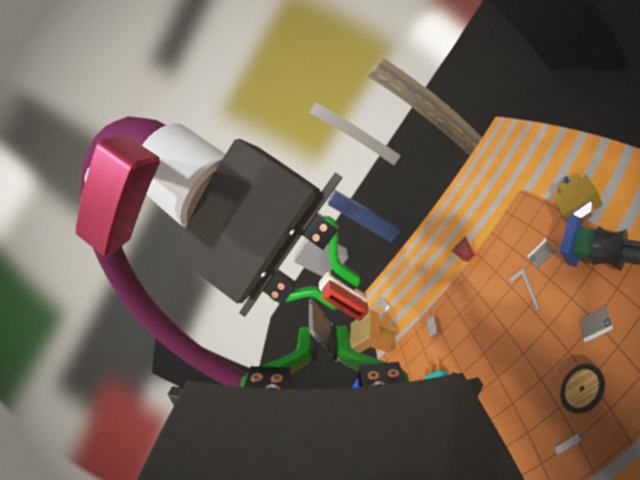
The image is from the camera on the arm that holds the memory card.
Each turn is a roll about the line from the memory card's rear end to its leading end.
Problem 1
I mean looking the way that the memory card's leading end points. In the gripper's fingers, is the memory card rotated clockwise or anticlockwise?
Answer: Anticlockwise

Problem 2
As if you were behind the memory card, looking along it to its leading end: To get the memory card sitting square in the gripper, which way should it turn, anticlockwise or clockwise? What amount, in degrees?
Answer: Clockwise, 31°

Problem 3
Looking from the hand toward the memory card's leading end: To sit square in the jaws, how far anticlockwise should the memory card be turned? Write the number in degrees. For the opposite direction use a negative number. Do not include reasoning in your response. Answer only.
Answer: -31
